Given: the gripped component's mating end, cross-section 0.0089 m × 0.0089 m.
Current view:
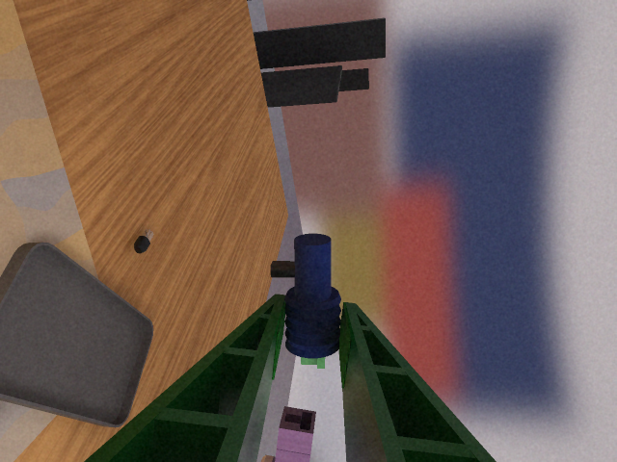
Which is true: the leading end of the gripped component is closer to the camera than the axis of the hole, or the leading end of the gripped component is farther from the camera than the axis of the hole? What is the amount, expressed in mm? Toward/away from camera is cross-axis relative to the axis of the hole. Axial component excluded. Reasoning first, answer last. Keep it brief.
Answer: Tip at [313, 362], hole at [298, 419]
Gap along the axis ≈ 24.8 mm
Pushed straight in, it lands at [305, 420]
Its miss has a component of 0.4 px closer to the camera
Scale that way ≈ 1.73 px/mm
Offset = 0.4 / 1.73 = 0.2 mm
Answer: 0.2 mm closer

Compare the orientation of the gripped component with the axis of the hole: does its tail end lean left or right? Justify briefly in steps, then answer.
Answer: Tip at [313, 362]
30 mm back along its center line: [312, 285]
If it were straight, that would be at [322, 286]
The difference has a component of 10.1 px left
At about 2.8 px/mm, that's 10.1 / 2.8 = 3.6 mm
Its tail end leans asin(3.6 / 30) = 7° that way, so its tip points right
Answer: left

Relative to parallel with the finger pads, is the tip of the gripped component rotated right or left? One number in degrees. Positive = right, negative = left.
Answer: 7

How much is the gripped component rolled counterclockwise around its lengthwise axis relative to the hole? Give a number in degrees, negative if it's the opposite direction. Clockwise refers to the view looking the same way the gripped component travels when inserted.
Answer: 4

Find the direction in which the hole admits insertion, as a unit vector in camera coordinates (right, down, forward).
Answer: [-0.12, 0.97, 0.20]

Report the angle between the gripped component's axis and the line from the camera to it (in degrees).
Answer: 61

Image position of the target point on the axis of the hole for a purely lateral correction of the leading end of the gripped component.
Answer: [305, 361]

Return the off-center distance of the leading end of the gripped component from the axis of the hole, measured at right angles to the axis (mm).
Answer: 2.8

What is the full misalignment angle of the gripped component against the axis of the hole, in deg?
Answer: 7
